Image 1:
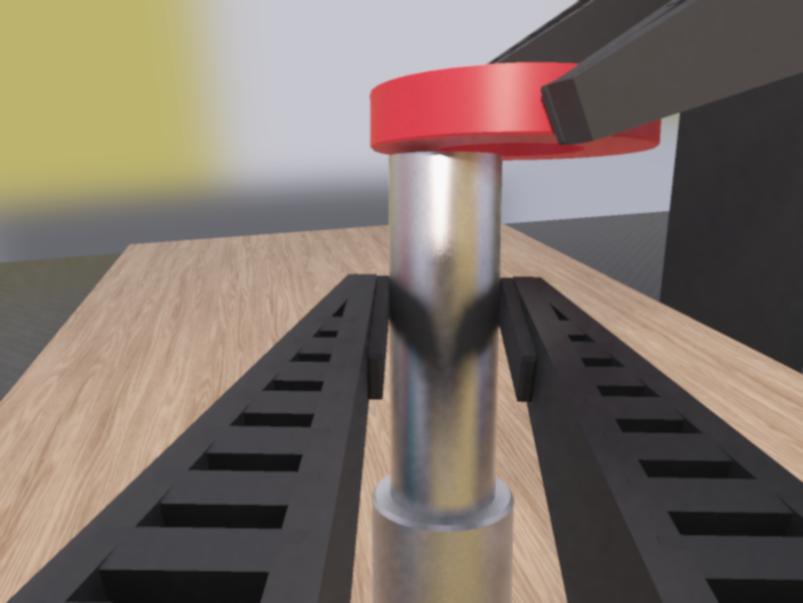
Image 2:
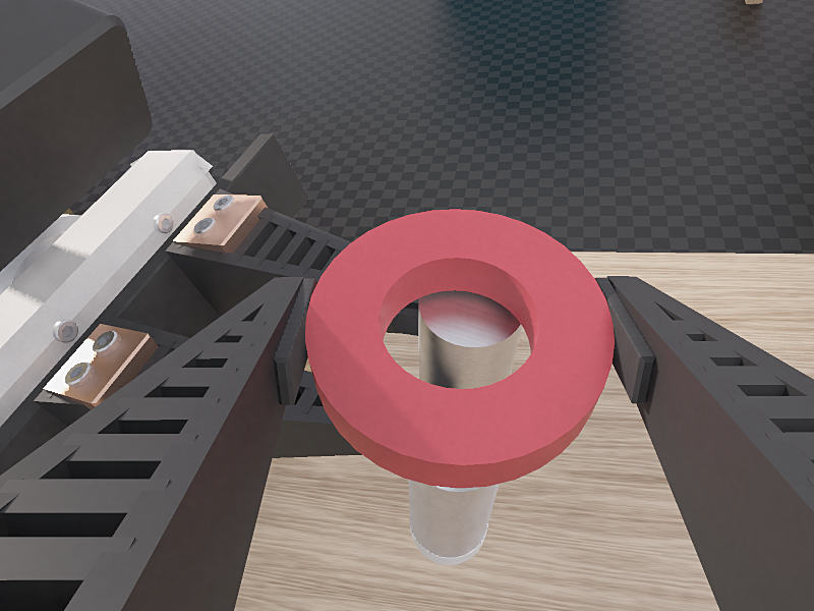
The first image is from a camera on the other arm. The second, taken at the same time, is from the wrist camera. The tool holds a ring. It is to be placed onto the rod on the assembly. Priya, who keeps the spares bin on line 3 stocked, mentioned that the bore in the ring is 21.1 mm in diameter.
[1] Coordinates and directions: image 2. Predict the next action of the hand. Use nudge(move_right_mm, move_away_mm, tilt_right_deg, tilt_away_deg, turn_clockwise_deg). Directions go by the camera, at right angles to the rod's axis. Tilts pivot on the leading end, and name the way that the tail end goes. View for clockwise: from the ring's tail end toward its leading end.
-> nudge(1.6, 9.3, 0, 0, 0)
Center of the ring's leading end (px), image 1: x=510, y=150
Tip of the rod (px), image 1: x=445, y=156
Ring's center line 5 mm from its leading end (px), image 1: x=510, y=114
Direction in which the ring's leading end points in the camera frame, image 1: [0.00, 0.99, 0.14]
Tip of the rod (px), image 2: x=471, y=302
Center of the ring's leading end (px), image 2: x=456, y=349
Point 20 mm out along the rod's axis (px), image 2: x=482, y=207
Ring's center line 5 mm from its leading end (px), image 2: x=457, y=329
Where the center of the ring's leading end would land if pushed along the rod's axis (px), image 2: x=455, y=353
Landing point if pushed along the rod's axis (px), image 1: x=509, y=157
